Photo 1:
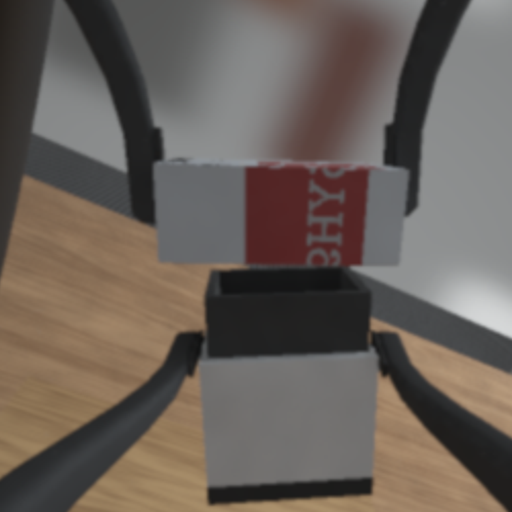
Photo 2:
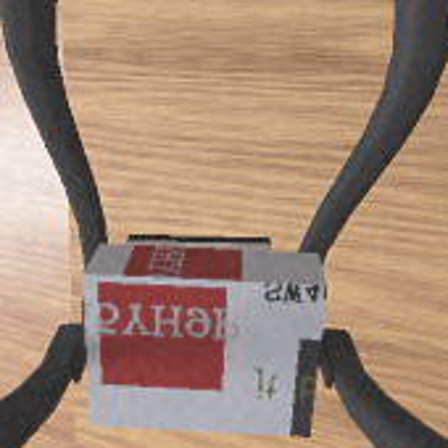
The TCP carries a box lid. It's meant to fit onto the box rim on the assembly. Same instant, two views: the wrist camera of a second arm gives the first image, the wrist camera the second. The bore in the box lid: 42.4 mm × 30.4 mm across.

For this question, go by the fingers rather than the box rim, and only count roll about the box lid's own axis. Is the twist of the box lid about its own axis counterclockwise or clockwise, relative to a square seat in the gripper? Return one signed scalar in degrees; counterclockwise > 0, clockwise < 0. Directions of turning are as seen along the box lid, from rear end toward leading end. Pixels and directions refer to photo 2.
-1
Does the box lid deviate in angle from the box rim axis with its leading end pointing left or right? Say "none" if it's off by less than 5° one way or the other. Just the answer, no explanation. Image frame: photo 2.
none
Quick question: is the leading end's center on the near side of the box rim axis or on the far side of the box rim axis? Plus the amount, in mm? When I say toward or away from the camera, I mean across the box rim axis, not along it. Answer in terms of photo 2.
20.9 mm to the near side
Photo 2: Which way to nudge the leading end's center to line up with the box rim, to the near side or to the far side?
Far side
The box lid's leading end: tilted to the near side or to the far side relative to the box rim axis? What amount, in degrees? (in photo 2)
0°
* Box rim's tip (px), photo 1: (284, 279)
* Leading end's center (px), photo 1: (276, 248)
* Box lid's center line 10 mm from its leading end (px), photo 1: (277, 202)
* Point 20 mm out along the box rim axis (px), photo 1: (283, 204)
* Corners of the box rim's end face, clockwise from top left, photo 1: (210, 269), (348, 265), (372, 292), (203, 297)
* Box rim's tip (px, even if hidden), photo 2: (192, 371)
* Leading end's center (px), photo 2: (206, 320)
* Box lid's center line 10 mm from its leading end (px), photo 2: (204, 340)
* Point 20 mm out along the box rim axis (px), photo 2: (189, 416)
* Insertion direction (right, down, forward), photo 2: [0.01, -0.41, 0.91]
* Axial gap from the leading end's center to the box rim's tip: 12.8 mm
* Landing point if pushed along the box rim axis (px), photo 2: (207, 297)
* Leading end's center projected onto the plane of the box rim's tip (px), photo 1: (277, 302)
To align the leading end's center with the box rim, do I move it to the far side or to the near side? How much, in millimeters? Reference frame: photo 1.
21.0 mm to the far side
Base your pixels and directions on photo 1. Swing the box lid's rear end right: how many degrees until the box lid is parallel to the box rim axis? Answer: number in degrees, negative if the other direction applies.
-2
